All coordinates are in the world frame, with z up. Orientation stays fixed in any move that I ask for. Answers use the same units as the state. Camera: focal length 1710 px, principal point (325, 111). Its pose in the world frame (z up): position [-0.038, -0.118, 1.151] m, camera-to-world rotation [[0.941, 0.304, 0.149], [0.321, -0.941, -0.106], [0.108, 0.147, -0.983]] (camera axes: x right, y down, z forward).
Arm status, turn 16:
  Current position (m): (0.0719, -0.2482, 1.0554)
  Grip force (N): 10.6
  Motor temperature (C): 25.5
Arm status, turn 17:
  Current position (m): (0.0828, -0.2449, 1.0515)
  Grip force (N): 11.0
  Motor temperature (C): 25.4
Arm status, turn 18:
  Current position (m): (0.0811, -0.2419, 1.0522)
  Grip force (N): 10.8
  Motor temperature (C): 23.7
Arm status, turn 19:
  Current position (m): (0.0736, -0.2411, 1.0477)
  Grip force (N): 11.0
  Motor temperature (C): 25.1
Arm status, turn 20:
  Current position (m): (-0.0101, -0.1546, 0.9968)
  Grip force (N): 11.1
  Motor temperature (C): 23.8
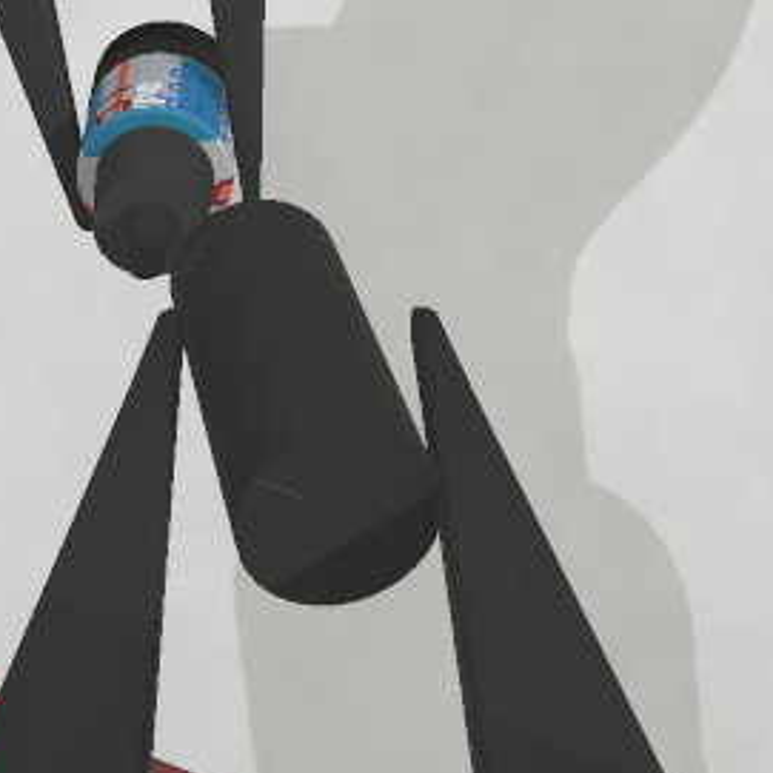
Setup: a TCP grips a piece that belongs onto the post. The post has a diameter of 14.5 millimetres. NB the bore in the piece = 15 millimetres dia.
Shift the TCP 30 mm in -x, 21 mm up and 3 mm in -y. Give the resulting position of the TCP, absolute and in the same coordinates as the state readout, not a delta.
(-0.0401, -0.1576, 1.0178)
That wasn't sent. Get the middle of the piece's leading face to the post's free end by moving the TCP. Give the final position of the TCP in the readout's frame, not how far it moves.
(-0.0189, -0.1618, 0.9748)
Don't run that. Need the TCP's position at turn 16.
(0.0719, -0.2482, 1.0554)
